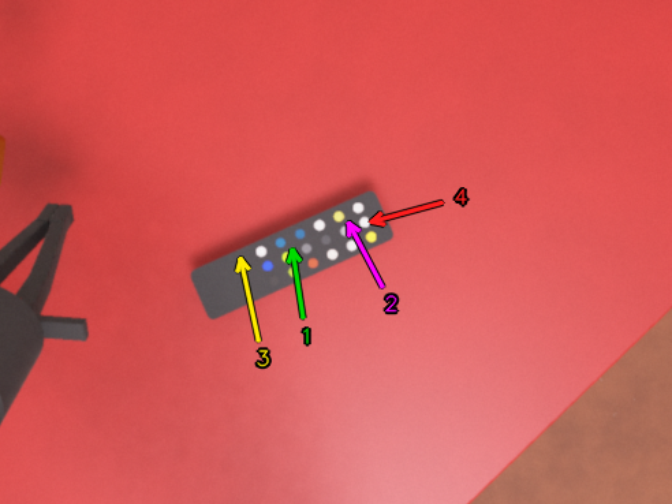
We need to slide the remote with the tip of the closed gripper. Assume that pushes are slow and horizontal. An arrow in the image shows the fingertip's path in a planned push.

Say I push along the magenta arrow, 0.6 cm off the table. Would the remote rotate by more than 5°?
Yes

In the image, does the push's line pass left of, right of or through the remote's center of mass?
Right of it

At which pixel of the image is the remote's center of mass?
(292, 254)

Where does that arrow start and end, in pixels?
From (382, 286) to (348, 223)
